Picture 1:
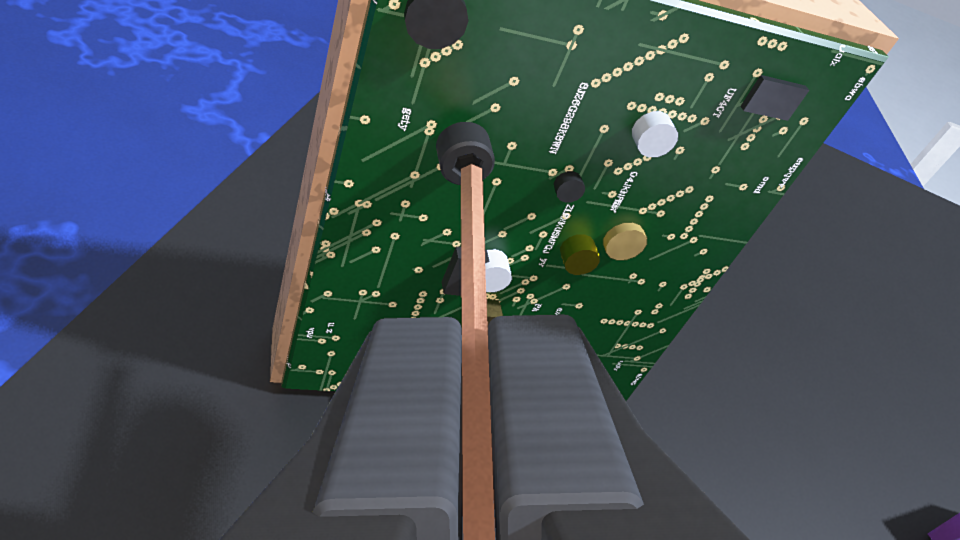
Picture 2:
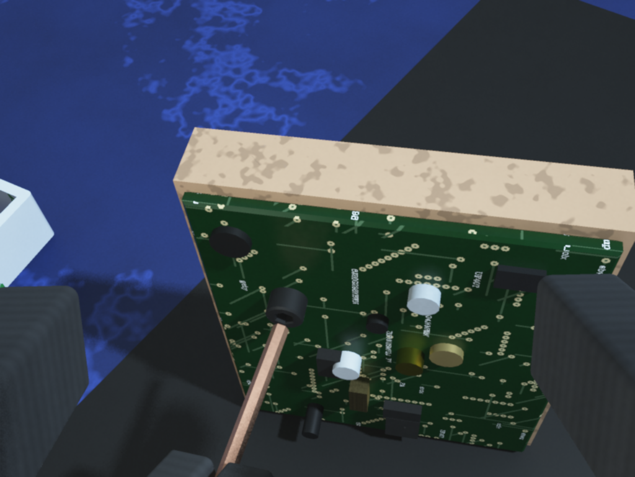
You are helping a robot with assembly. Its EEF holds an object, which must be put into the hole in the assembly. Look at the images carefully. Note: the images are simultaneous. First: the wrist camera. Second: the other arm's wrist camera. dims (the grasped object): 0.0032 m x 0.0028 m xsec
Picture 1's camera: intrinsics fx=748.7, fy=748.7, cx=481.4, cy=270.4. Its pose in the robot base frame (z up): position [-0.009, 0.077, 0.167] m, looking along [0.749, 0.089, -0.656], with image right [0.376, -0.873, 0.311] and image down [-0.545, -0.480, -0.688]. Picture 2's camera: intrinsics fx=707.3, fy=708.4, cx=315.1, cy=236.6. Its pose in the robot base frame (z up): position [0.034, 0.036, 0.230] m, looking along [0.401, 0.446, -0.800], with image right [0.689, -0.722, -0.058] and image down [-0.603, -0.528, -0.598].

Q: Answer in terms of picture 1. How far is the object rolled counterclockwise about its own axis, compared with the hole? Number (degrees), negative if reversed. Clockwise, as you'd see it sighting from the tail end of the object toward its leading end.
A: 19

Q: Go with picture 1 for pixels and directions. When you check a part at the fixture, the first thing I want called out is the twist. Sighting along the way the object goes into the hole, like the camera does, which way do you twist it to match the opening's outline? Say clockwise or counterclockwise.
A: clockwise

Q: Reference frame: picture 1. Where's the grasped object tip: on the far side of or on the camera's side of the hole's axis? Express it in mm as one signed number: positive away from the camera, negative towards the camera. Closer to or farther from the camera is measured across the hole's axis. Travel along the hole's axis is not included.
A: -0.5
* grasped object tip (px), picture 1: x=471, y=172
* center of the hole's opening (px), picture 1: x=467, y=165
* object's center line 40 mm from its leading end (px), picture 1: x=476, y=431
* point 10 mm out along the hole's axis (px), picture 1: x=478, y=213
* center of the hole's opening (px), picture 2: x=283, y=318
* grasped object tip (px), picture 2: x=281, y=326
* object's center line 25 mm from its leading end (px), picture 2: x=235, y=449
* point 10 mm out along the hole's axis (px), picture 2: x=272, y=364
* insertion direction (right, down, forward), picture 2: [0.19, -0.79, 0.58]
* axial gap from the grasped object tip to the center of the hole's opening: 2.2 mm
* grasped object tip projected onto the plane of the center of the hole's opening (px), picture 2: x=283, y=317
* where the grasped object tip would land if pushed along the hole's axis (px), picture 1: x=469, y=162
